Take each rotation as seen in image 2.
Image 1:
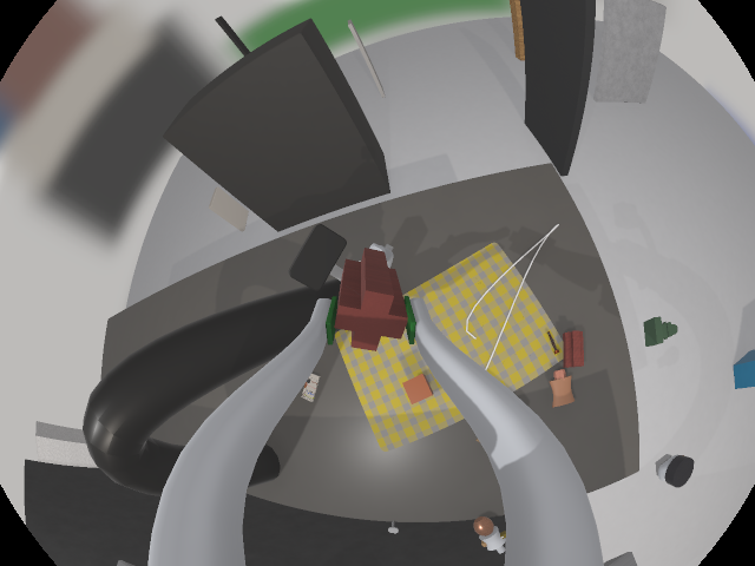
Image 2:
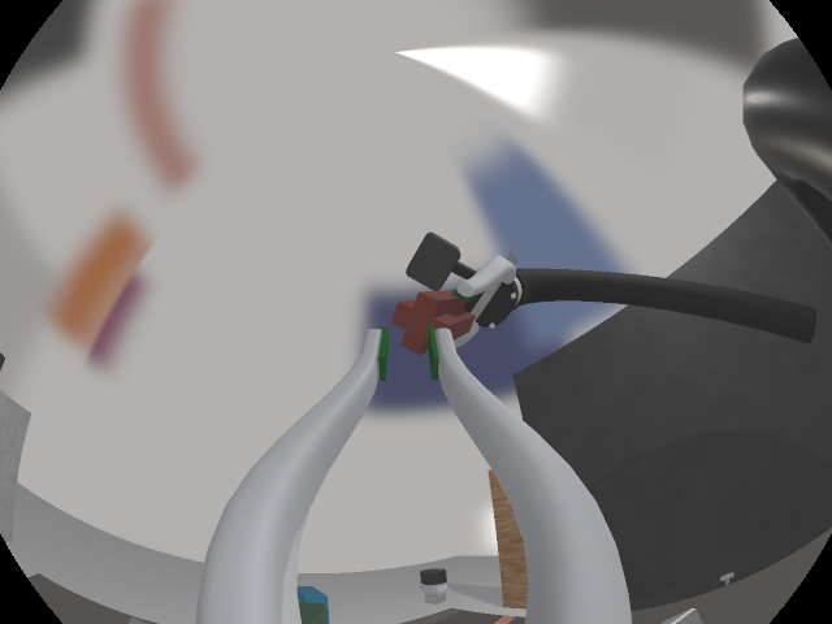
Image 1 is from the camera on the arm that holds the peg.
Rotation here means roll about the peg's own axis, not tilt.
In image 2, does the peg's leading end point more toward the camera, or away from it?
Toward
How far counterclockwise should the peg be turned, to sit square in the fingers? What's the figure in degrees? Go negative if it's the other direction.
-13.8
